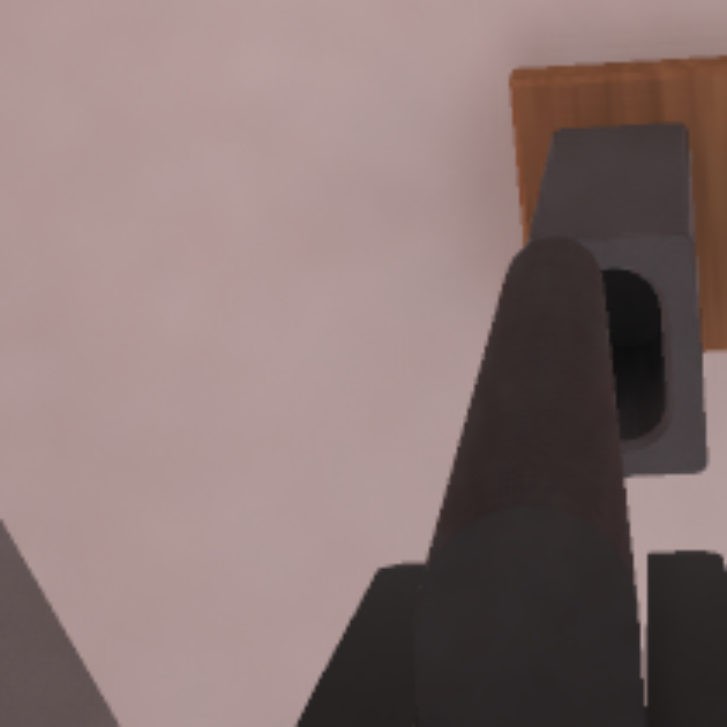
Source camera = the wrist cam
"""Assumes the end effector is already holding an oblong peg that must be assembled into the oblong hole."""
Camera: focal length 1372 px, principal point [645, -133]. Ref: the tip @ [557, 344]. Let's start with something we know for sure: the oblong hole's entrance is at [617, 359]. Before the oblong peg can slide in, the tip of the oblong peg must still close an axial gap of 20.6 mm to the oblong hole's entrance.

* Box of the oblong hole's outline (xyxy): [568, 272, 666, 444]
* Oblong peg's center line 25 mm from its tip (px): [553, 409]
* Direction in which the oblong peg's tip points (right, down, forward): [-0.05, 0.11, 0.99]
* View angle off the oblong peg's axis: 12.7 degrees
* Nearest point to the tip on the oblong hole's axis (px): [611, 458]
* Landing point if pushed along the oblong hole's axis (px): [570, 258]
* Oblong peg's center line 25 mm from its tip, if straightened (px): [535, 487]
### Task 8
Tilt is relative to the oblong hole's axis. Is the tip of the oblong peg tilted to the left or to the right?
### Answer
The tip is tilted to the left.
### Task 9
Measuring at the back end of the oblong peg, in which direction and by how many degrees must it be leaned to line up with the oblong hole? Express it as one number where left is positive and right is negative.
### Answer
+2.0°
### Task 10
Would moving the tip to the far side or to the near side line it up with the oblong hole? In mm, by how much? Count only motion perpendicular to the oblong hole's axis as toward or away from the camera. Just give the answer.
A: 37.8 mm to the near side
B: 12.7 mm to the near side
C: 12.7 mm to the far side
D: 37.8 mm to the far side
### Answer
C
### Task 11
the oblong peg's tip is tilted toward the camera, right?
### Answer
no
